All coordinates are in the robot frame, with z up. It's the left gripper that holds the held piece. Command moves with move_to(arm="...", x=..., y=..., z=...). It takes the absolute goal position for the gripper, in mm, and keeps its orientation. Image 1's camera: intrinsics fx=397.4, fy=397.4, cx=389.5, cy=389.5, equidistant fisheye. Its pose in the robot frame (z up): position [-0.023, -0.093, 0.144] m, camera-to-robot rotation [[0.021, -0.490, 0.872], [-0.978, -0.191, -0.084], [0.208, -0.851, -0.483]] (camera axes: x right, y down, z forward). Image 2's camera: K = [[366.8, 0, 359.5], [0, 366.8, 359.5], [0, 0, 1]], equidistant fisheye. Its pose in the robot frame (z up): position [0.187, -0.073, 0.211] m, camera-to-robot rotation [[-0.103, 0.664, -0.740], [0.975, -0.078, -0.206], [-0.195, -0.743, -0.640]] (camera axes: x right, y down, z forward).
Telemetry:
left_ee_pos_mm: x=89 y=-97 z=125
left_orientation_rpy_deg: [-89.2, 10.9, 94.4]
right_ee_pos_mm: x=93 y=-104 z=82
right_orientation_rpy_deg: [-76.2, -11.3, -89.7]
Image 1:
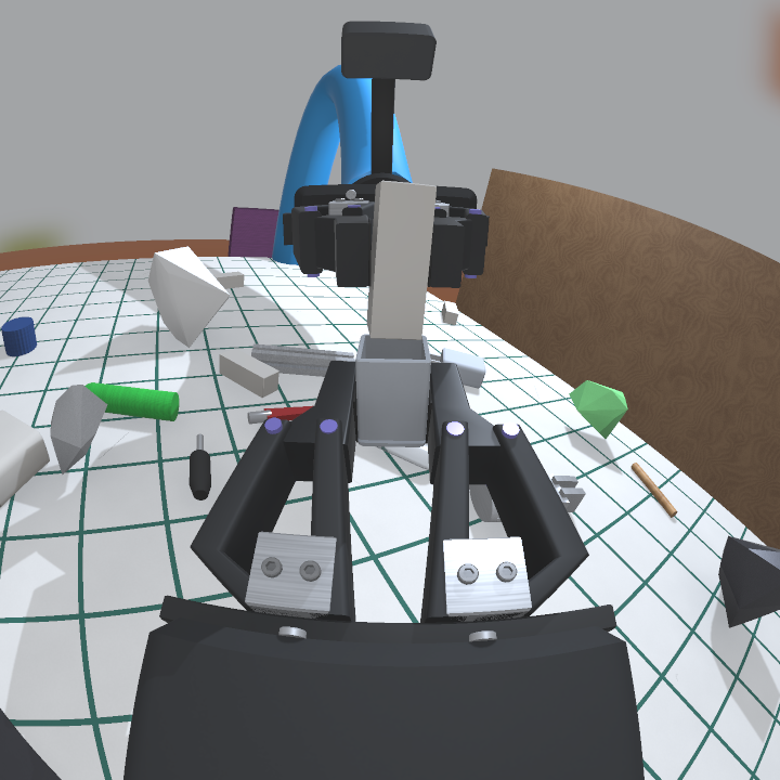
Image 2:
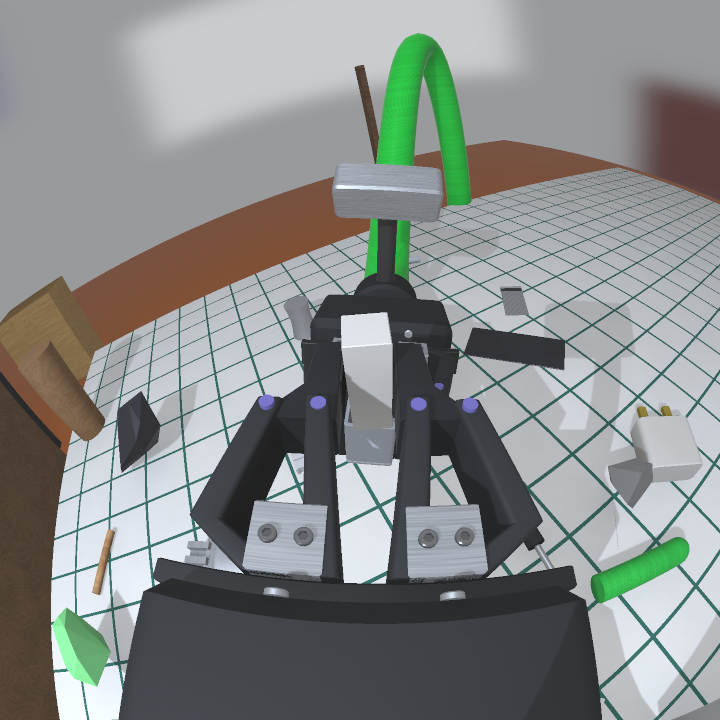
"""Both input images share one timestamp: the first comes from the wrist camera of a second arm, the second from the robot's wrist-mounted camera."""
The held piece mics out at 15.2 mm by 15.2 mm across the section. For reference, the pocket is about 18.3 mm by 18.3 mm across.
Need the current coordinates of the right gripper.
x=93 y=-104 z=82
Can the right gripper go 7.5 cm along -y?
move_to(arm="right", x=93, y=-179, z=82)
